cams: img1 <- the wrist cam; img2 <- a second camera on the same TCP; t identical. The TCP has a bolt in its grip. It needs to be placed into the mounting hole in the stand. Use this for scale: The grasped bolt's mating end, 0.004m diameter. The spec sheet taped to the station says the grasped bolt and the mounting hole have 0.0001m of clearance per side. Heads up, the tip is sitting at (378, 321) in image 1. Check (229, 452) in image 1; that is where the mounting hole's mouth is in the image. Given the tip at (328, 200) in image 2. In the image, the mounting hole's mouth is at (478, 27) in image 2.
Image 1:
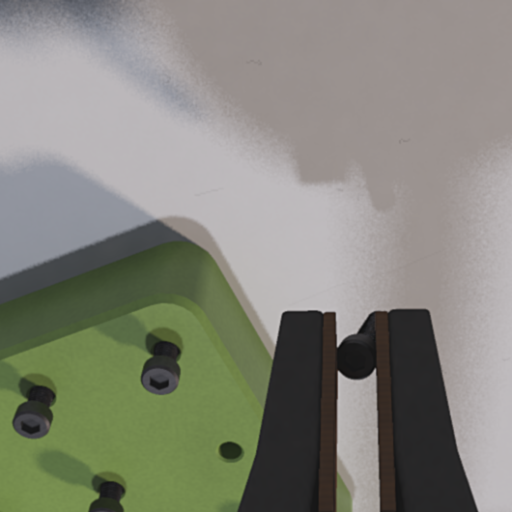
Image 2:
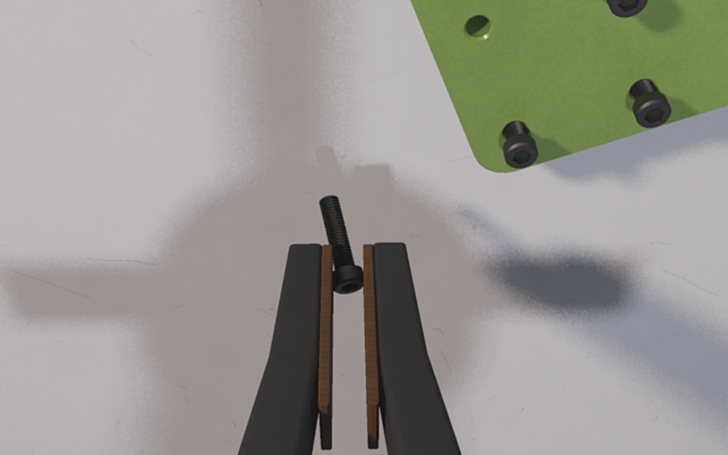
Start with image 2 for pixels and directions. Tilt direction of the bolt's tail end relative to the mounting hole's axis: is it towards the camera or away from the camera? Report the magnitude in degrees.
Away, 19°

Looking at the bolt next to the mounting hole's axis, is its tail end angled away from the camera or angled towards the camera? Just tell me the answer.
Away

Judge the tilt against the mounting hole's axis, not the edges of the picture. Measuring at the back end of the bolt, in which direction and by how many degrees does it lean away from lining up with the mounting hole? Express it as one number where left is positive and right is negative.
-10°

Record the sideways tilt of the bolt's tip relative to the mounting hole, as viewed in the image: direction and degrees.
Left, 10°
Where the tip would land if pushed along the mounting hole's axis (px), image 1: (378, 297)

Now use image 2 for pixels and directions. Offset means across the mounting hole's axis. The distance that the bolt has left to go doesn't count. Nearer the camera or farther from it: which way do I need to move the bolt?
Nearer the camera.

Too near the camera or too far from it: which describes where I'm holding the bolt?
Too far from it.
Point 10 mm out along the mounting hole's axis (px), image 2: (485, 59)

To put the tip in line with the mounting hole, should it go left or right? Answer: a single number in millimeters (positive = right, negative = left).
29.6

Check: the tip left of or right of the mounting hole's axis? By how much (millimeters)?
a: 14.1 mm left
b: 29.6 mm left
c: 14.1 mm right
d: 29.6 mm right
b
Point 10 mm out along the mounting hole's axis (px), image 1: (224, 491)

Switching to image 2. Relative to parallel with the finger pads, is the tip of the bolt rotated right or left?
Left
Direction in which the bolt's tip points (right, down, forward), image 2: [-0.22, -0.86, 0.47]
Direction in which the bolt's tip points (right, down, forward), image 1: [0.18, -0.27, 0.95]
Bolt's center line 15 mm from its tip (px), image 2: (345, 268)
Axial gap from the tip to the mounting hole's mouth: 6.9 mm
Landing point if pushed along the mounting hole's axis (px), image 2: (329, 176)
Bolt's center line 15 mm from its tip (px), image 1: (360, 352)
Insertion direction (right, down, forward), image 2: [-0.02, -0.69, 0.73]
